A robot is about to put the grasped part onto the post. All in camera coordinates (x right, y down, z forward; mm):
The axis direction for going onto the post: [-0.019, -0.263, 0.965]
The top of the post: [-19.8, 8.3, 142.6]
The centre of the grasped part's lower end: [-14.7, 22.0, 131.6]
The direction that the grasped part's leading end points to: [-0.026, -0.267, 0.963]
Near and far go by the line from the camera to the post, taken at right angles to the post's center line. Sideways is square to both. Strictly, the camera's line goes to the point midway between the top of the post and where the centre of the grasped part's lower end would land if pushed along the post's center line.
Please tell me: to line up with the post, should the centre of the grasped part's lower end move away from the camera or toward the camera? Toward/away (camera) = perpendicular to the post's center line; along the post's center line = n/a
Toward
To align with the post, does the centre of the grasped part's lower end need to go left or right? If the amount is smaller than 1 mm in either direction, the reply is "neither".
Left
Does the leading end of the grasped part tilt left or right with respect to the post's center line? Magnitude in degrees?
Left, 0.5 degrees
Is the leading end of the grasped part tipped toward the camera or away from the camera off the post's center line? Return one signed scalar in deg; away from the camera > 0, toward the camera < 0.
-0.1
